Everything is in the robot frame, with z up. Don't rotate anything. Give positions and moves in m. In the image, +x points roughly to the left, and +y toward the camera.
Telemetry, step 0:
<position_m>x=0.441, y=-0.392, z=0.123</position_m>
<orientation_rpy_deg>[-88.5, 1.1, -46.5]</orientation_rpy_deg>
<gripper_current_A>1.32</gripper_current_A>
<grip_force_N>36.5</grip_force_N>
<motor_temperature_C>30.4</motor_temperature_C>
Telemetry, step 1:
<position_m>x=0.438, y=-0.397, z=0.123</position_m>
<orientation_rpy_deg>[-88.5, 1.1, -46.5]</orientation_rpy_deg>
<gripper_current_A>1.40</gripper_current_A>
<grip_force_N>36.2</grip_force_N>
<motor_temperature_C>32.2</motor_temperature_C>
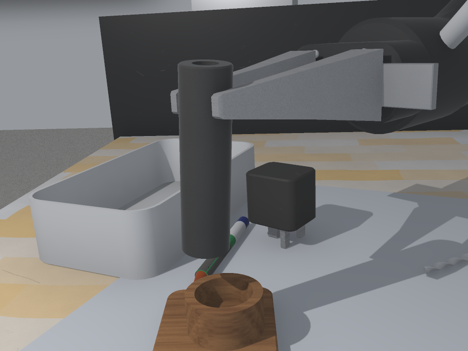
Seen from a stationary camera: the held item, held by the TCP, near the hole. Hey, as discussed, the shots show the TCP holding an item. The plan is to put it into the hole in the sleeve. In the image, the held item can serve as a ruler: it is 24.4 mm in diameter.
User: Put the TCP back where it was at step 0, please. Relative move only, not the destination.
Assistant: x=0.003, y=0.005, z=0.000
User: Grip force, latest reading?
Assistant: 36.2 N
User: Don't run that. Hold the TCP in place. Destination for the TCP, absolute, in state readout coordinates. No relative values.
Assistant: x=0.438, y=-0.397, z=0.123
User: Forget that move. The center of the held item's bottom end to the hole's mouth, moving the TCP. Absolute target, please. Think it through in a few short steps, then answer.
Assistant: Now at x=0.438, y=-0.397, z=0.123
Move by x=-0.008, y=0.009, z=-0.021
x: 0.438 - 0.008 = 0.430
y: -0.397 + 0.009 = -0.388
z: 0.123 - 0.021 = 0.102
Final answer: x=0.430, y=-0.388, z=0.102
